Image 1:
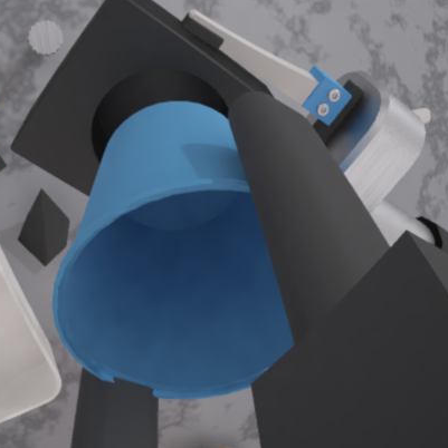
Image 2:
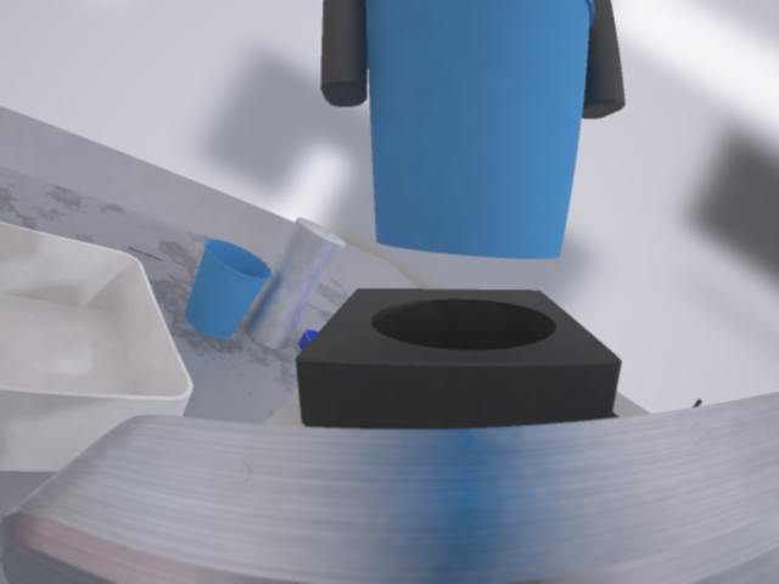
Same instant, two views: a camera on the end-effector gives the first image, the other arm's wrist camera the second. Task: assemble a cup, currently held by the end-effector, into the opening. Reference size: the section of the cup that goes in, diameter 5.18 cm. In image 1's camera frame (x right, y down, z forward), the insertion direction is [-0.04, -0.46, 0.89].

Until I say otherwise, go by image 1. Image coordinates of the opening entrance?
[162, 136]

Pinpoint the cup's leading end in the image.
[175, 170]

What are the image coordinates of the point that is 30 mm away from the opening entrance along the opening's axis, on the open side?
[165, 175]

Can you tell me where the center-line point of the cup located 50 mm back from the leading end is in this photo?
[193, 258]

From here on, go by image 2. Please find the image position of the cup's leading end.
[468, 246]

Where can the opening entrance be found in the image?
[463, 319]

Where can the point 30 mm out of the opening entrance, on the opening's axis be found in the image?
[465, 218]

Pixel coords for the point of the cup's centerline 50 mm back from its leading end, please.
[476, 73]

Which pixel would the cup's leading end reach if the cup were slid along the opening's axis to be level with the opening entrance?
[466, 323]

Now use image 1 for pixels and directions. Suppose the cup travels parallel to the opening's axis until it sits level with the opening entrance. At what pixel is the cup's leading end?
[172, 141]

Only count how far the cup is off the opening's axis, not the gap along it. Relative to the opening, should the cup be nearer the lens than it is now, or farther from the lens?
Nearer

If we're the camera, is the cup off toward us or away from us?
away from us

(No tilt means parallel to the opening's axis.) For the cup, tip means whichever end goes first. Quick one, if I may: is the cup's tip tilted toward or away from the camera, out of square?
Away

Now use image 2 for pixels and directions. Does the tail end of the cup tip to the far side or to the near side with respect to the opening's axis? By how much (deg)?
far side, 1°

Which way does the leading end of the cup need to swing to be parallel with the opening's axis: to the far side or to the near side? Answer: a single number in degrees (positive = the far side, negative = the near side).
+1

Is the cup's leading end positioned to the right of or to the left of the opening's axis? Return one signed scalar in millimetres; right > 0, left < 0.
+0.8

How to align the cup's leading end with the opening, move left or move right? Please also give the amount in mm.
left, 0.8 mm
